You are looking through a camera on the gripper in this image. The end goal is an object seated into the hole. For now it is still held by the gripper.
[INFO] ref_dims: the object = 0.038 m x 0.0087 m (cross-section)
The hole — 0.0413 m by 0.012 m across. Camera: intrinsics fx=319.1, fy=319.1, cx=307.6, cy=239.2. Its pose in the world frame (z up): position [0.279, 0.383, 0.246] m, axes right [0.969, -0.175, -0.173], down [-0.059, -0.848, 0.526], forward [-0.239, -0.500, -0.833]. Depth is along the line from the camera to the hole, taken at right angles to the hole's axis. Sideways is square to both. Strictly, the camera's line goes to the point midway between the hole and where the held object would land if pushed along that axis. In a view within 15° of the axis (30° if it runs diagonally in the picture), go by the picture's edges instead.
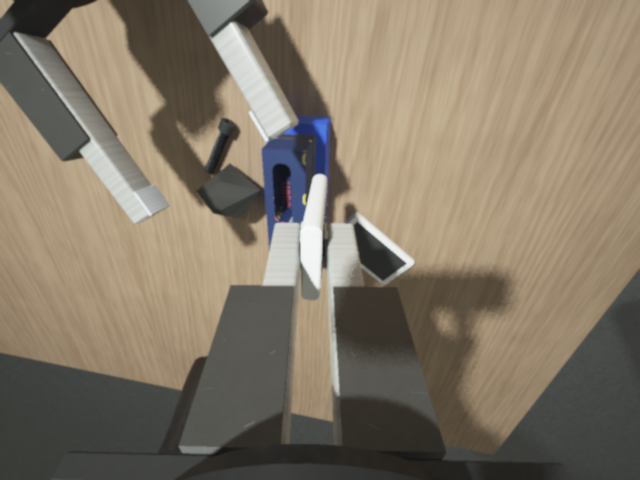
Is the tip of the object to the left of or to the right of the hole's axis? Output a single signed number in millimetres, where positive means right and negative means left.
23.7

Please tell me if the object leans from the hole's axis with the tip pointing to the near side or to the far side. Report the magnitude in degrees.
Far side, 5.2°

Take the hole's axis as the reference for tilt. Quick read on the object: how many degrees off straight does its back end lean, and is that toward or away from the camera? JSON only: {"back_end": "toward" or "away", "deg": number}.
{"back_end": "toward", "deg": 5.2}

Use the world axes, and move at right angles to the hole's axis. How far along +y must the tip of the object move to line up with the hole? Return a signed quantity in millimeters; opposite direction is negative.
5.5

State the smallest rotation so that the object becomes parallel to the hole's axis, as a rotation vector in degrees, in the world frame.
[2, -6, 0]

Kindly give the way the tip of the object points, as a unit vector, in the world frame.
[-0.10, -0.04, -0.99]

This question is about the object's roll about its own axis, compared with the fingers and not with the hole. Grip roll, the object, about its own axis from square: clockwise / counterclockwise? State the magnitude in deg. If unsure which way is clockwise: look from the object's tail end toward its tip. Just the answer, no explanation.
Clockwise, 0.6°

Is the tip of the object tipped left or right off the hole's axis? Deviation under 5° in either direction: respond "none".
none

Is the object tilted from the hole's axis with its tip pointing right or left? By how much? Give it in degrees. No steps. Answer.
Left, 3.5°

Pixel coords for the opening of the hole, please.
[282, 194]

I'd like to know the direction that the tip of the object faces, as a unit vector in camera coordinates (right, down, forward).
[0.08, -0.48, 0.87]

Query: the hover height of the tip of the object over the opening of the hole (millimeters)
7.8 mm

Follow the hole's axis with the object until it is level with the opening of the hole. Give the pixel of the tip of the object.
[321, 198]

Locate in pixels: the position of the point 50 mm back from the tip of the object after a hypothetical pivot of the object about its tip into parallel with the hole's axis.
[304, 248]
